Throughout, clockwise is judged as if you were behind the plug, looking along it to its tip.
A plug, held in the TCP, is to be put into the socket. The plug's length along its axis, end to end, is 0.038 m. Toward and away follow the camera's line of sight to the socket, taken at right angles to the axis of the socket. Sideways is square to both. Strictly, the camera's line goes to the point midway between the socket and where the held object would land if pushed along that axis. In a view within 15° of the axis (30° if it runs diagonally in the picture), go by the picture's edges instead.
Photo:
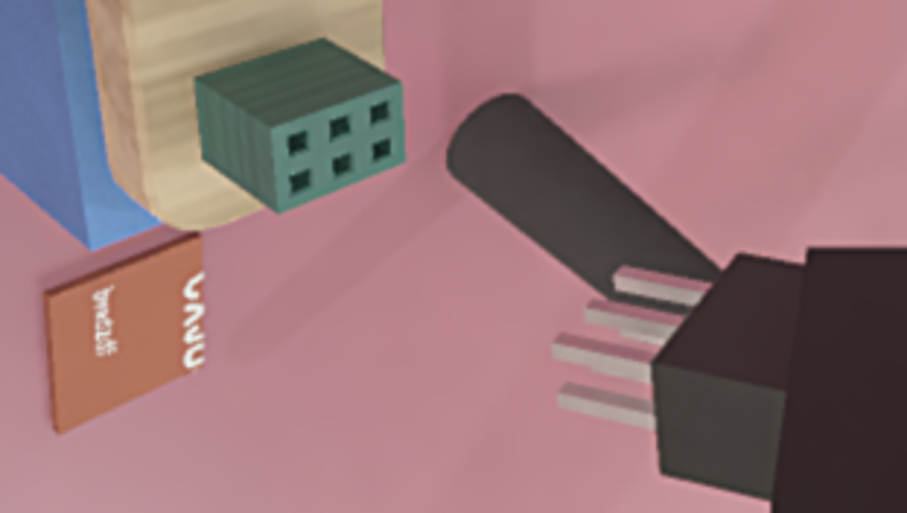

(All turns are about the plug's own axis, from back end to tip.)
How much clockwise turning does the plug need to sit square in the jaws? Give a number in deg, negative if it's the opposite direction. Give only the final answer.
0
